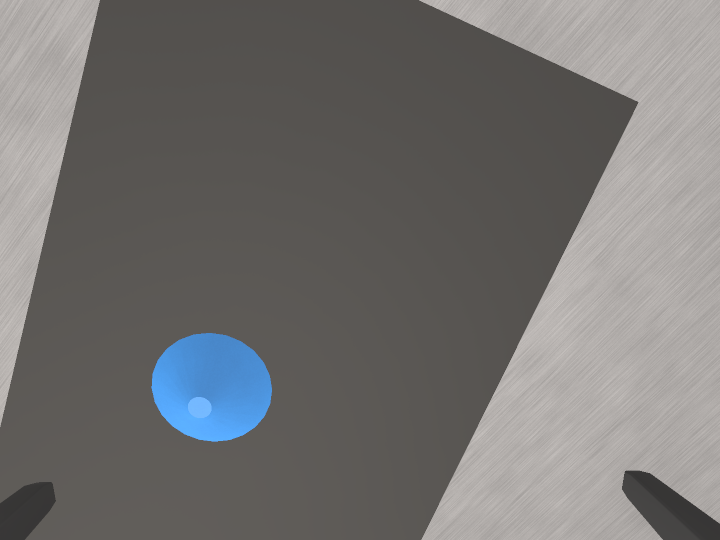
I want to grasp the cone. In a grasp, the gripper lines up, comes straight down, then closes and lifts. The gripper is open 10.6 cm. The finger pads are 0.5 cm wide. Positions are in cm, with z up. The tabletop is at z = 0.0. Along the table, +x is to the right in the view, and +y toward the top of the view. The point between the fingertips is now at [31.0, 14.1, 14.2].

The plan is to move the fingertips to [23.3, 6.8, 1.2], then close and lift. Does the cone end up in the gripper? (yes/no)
no
